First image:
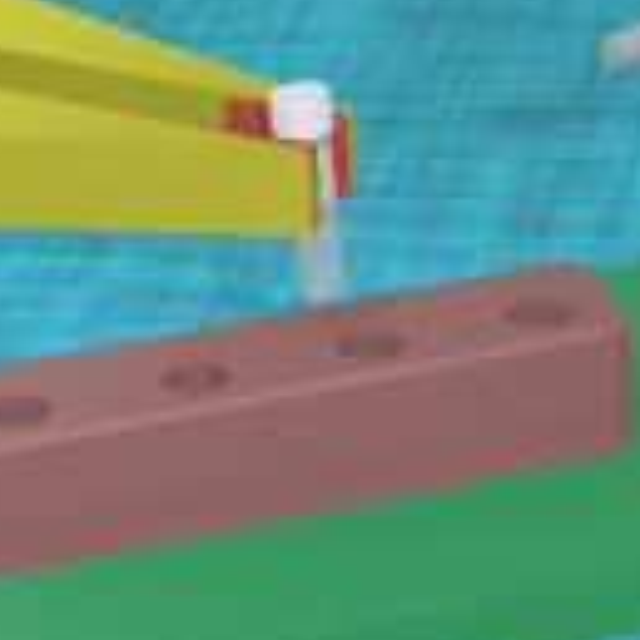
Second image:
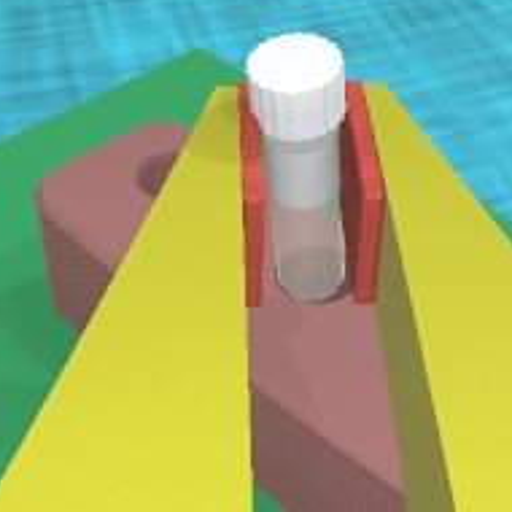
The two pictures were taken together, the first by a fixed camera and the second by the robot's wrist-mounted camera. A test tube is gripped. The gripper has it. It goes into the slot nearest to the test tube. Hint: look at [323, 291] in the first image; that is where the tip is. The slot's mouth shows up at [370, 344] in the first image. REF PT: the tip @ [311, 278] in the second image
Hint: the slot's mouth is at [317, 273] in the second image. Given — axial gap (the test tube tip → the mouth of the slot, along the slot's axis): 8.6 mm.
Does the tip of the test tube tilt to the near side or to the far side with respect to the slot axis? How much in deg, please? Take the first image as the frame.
6° to the near side
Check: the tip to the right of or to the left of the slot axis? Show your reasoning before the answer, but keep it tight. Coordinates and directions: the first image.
Tip at [323, 291], slot at [370, 344]
Gap along the axis ≈ 8.6 mm
Pushed straight in, it lands at [325, 333]
Its miss has a component of 43.6 px left
Scale that way ≈ 5.4 px/mm
Offset = 43.6 / 5.4 = 8.1 mm
=> Left
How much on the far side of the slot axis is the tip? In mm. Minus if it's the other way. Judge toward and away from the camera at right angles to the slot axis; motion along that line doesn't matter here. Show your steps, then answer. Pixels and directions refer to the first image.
The first image: tip at [323, 291], slot at [370, 344]
The second image: tip at [311, 278], slot at [317, 273]
Let g be the gap along the axis, d the offset away from the first image's camera, and s the offset to the right in the first image
s ≈ -8.1 mm
In the first image it looks 10.3 mm out along the axis: 0.89 g + 0.45 d = 10.3
In the second image it looks -0.8 mm across the axis (right is positive): -0.86 d - 0.52 s = -0.8
Solving: g = 8.6 mm, d = 5.8 mm
=> 5.8
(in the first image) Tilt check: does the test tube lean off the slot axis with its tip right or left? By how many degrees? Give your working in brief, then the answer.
Tip at [323, 291]
30 mm back along its center line: [304, 137]
If it were straight, that would be at [312, 142]
The difference has a component of 8.3 px left
At about 5.51 px/mm, that's 8.3 / 5.51 = 1.5 mm
Its top leans asin(1.5 / 30) = 3° that way, so its tip points right
=> 3° right
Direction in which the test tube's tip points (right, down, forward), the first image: [0.10, 0.93, 0.35]
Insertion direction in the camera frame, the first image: [0.05, 0.89, 0.44]
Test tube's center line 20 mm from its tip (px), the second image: [303, 177]
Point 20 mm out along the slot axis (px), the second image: [319, 171]
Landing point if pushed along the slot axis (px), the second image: [310, 320]
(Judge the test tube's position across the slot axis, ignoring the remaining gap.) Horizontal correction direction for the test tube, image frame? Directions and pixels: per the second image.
right
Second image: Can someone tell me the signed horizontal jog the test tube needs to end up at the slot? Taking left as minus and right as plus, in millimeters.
+0.8 mm
